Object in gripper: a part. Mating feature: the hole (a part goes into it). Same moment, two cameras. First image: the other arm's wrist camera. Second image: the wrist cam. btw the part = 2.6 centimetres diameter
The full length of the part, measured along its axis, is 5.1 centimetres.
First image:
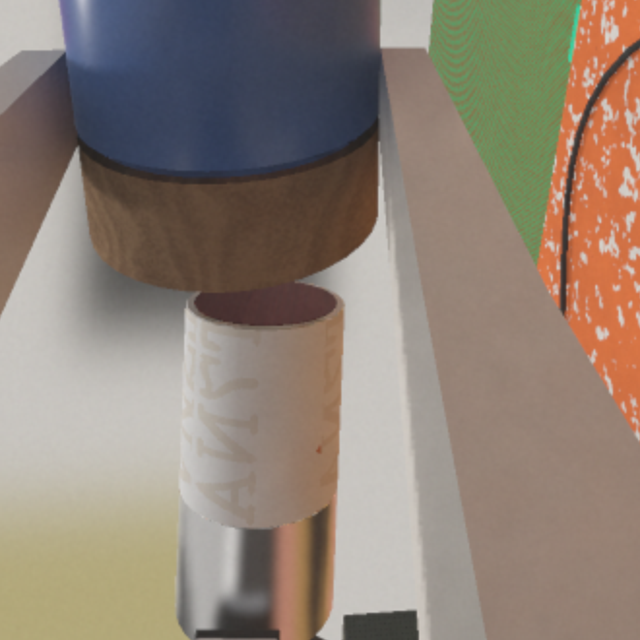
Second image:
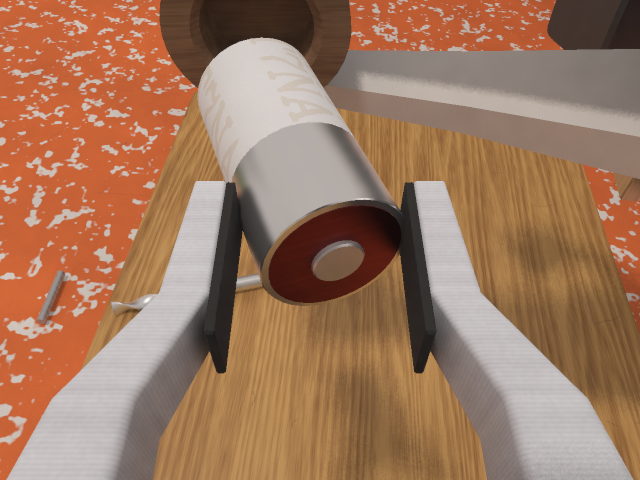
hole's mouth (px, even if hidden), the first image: (237, 208)
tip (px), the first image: (266, 300)
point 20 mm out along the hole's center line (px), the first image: (243, 314)
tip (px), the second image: (256, 92)
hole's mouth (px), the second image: (256, 33)
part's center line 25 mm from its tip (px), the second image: (290, 163)
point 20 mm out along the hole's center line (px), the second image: (252, 86)
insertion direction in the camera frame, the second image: [-0.03, -0.79, 0.61]
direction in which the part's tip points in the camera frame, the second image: [-0.34, -0.71, 0.61]
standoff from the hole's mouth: 17.0 mm
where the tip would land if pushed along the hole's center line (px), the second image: (259, 48)
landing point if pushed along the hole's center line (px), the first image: (262, 208)

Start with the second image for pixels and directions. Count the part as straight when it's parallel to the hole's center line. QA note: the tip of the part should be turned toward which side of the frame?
Right

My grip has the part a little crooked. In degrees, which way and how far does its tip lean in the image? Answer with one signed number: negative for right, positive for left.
18°

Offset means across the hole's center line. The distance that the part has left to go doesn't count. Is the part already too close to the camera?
No

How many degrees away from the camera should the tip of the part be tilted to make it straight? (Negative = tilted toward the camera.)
-6°

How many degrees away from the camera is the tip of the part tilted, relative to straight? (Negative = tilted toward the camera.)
6°

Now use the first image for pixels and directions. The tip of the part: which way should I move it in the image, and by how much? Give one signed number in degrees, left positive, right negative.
5°
